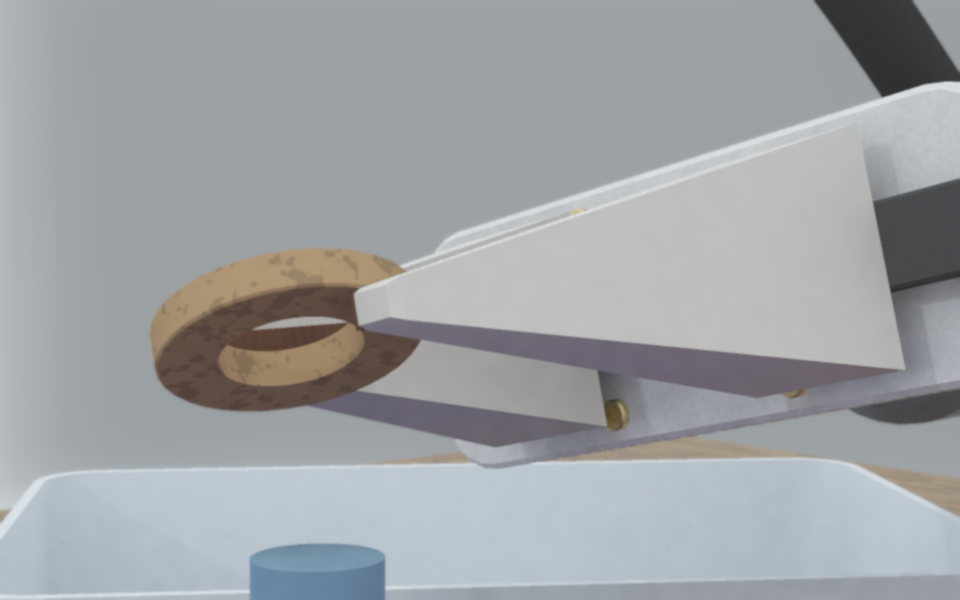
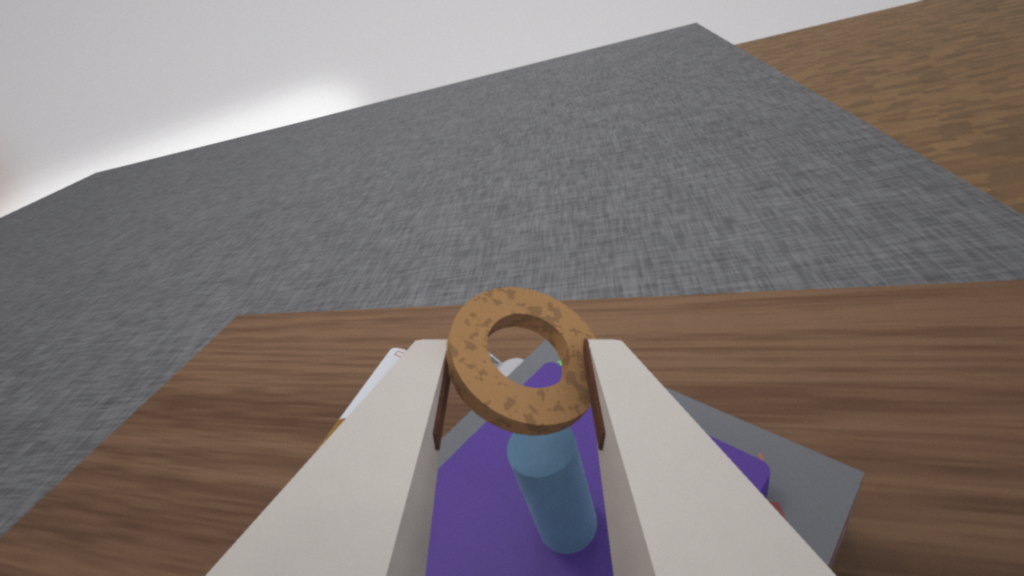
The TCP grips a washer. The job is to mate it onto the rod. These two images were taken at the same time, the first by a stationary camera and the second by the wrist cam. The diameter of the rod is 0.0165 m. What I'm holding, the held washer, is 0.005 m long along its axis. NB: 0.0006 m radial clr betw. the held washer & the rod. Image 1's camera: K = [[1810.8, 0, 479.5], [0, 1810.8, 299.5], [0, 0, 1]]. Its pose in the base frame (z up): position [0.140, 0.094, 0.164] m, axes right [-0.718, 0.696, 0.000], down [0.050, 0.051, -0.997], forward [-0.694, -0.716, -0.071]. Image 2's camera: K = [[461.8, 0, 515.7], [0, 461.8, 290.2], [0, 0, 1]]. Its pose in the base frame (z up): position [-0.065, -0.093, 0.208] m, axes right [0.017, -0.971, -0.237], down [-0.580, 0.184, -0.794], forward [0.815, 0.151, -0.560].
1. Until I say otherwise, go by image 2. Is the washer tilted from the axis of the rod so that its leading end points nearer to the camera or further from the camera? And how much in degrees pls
further, 20.8°
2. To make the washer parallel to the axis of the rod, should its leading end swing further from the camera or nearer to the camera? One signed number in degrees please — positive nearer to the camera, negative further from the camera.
20.8
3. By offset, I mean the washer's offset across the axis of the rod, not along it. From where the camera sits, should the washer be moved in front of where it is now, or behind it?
in front
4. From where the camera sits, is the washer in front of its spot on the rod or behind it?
behind
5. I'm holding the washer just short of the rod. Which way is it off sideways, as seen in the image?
Right.
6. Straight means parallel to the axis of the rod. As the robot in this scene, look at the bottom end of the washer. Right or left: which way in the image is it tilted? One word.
left
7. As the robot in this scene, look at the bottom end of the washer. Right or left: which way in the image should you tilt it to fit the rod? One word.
right
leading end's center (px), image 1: (291, 352)
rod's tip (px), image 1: (317, 557)
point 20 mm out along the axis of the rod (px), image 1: (316, 393)
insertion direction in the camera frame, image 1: [0.00, 1.00, 0.07]
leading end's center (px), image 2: (522, 361)
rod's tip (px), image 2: (540, 445)
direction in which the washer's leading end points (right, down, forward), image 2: [-0.29, 0.64, 0.71]
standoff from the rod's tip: 25.1 mm
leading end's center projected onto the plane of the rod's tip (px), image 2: (546, 435)
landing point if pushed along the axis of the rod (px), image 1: (293, 558)
